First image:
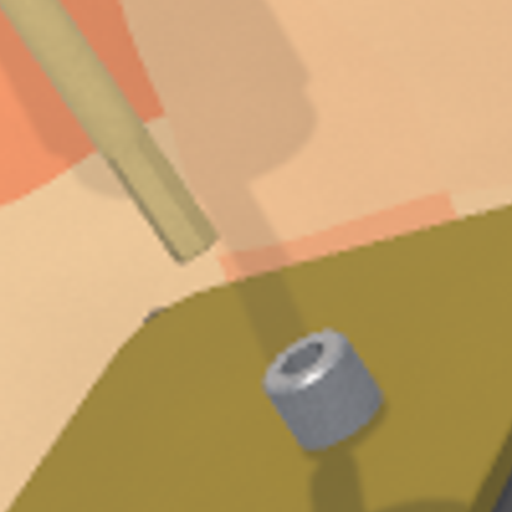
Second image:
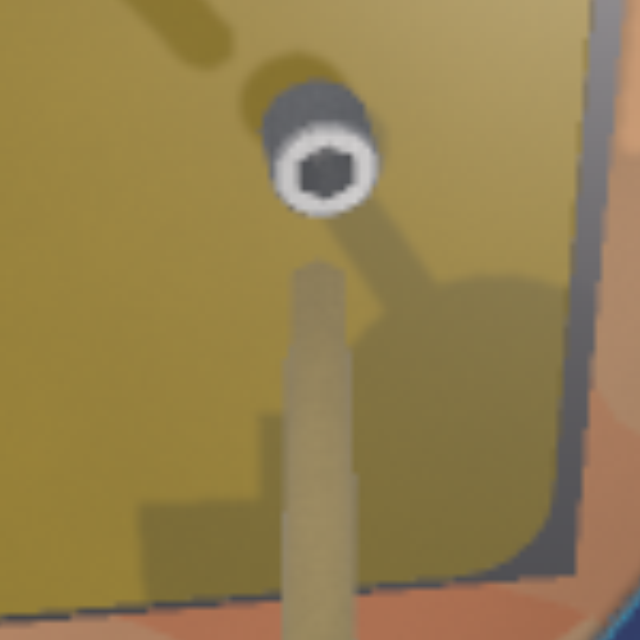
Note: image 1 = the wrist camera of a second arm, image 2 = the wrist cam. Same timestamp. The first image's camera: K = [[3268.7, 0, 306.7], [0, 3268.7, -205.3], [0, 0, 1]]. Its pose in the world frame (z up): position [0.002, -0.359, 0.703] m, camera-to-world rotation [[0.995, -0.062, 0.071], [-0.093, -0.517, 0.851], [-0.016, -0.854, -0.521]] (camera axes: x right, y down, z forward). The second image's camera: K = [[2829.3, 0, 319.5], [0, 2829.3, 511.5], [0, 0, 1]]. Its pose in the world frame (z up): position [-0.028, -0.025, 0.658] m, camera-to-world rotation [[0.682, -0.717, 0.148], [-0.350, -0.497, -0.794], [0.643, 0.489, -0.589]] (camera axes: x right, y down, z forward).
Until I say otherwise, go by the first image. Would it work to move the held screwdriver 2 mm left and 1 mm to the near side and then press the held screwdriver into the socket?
No. That move goes the wrong way. Tilt the held screwdriver's back end 10.7° to the near side, pivoting on its tip. Move the held screwdriver 2 mm right and 1 mm to the near side. Then push it straight in.
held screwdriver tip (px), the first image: (198, 251)
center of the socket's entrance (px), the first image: (302, 359)
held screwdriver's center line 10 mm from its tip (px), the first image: (125, 144)
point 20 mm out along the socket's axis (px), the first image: (169, 154)
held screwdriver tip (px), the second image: (318, 283)
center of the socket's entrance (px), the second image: (326, 173)
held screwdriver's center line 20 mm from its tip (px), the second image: (318, 441)
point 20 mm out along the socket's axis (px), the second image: (371, 344)
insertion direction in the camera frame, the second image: [-0.14, -0.63, 0.77]
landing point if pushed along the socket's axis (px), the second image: (294, 184)
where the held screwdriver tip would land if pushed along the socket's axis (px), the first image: (276, 370)
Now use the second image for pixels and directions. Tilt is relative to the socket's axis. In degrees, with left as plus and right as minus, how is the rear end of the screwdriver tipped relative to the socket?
+6.3°
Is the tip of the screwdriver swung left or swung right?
It's swung right.
